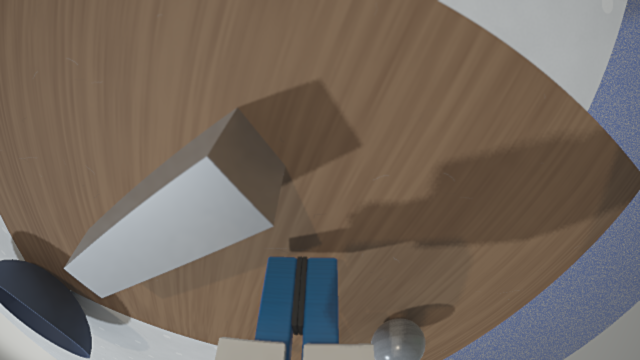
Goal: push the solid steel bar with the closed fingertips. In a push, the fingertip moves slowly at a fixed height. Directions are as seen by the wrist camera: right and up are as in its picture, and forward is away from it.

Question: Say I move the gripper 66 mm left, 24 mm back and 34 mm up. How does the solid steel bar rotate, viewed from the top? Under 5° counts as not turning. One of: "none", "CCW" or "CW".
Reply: CCW
